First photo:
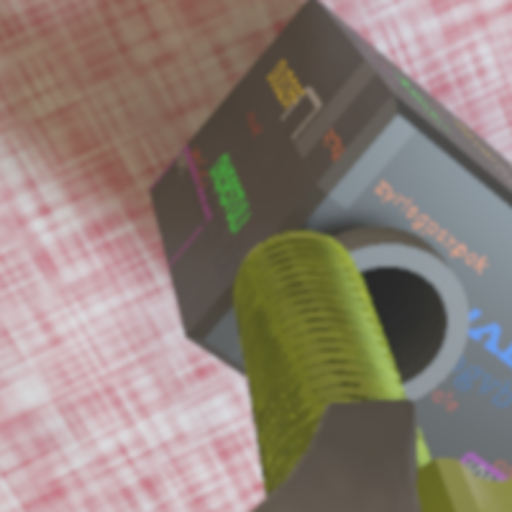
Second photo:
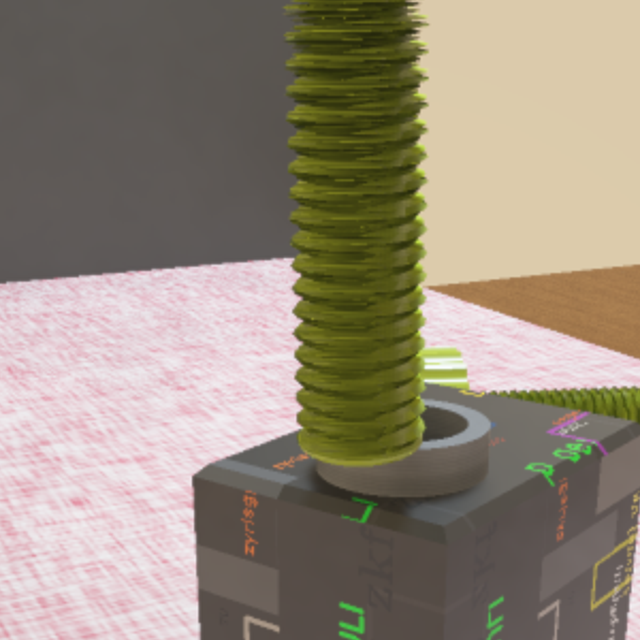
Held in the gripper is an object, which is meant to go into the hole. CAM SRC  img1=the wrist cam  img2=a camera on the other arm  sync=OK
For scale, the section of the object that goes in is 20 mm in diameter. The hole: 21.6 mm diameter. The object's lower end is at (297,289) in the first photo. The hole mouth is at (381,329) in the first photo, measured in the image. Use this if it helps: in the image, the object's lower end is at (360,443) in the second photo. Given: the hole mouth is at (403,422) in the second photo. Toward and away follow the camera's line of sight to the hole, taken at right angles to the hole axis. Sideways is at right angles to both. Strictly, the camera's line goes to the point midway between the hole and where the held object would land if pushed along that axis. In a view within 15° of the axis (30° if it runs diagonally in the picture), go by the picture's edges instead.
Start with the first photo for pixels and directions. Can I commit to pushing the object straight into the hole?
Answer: Not yet. Swing the object's tail end 3° right and 3° to the far side, pivoting on its leading end. Move the object 9.0 mm right and 12.9 mm to the far side. Then push it straight in.
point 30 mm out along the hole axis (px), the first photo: (428,417)
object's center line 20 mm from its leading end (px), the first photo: (311,341)
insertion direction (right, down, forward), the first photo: [-0.28, -0.40, 0.87]
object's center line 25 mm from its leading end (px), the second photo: (358,283)
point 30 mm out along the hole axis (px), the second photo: (407,236)
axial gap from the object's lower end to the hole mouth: 0.8 mm
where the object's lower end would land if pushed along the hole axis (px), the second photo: (360,448)
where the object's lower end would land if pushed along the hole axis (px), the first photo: (296,287)

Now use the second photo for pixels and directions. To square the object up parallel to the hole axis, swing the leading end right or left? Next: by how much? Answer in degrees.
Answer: left, 1°
